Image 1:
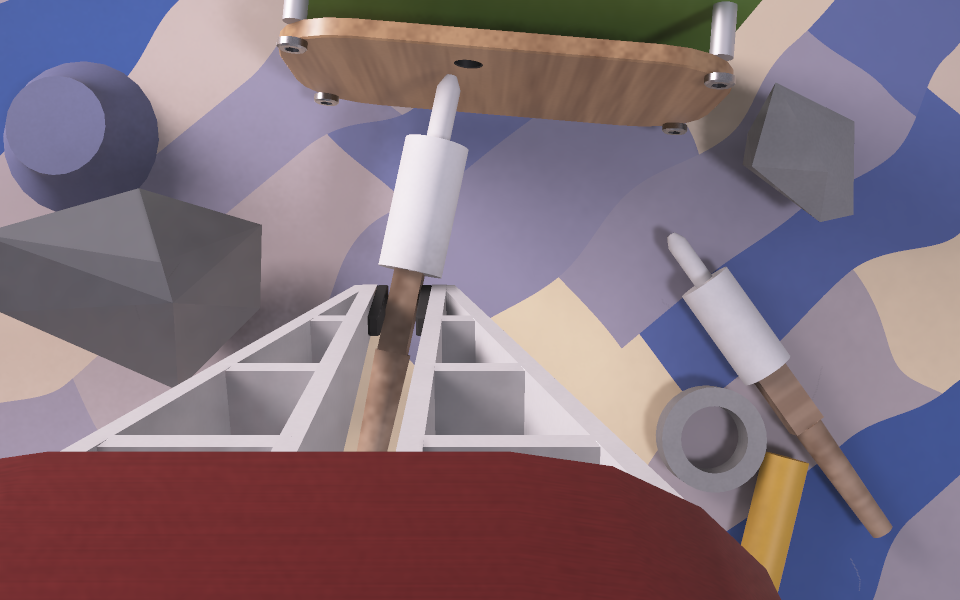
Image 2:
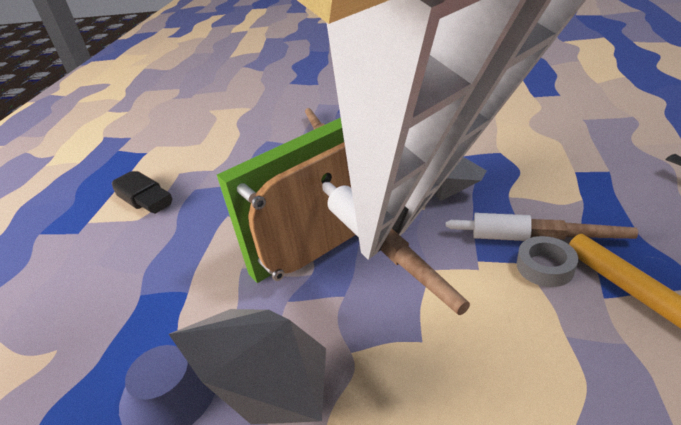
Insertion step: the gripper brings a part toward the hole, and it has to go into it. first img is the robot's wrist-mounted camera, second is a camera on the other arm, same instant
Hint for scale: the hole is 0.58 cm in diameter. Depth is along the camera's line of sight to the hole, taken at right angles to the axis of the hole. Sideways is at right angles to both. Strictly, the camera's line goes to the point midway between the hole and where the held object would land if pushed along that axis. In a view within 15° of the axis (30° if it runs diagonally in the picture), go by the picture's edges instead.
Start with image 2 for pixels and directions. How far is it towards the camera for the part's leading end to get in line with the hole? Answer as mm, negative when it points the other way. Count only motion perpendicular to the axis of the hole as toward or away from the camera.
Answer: -1.8
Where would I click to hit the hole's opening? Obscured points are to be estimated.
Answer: [326, 178]
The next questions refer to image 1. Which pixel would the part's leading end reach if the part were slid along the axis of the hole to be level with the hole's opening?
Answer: [452, 63]
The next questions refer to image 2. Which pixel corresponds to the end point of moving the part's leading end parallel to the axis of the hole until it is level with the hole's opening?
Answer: [321, 182]
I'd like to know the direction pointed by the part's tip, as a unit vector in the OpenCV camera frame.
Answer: [-0.52, -0.48, 0.71]
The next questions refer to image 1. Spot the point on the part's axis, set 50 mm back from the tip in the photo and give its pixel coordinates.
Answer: [403, 302]
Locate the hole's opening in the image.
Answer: [468, 64]
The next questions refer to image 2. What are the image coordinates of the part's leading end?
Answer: [324, 184]
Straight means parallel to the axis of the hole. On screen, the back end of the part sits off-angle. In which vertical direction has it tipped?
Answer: Down
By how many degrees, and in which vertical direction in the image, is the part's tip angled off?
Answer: 5° up
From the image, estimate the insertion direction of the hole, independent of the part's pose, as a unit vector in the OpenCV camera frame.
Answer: [-0.62, -0.43, 0.66]
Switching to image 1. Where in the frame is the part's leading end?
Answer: [451, 76]
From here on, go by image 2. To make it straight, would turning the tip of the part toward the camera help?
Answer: Yes
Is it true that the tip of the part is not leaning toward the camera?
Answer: Yes
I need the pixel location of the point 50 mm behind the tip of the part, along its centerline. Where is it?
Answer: [386, 239]
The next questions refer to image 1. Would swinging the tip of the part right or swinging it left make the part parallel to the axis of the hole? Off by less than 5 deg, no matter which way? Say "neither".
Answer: Left
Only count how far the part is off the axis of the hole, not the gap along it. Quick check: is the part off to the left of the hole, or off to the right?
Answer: It's off to the left.
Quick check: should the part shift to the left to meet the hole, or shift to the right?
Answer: It should shift to the right.
